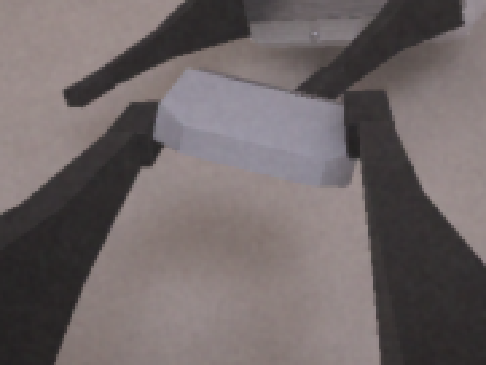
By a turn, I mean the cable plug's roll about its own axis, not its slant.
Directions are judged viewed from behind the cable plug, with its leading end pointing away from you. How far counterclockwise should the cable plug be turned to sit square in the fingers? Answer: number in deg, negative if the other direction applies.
+17
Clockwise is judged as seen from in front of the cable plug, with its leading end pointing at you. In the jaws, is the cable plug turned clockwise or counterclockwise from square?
Counterclockwise
